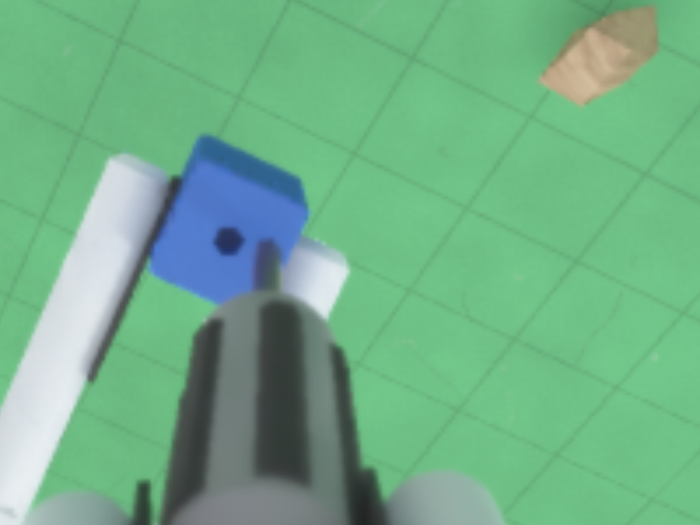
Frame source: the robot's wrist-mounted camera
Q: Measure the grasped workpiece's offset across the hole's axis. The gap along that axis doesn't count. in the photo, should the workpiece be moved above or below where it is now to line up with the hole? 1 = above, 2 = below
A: 1

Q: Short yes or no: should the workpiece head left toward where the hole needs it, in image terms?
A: Yes

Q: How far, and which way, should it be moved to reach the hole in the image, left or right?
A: 5 mm left

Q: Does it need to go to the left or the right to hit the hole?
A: left

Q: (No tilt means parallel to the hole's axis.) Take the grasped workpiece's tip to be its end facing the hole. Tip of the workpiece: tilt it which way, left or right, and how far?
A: 1.7° to the left

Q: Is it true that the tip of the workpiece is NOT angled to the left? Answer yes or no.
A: yes
